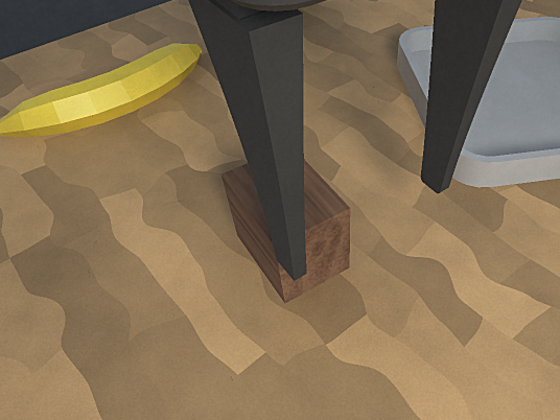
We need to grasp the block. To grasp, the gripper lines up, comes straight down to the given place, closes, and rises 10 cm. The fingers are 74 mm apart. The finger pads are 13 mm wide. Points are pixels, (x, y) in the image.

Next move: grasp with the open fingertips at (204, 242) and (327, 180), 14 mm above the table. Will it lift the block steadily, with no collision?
Yes.
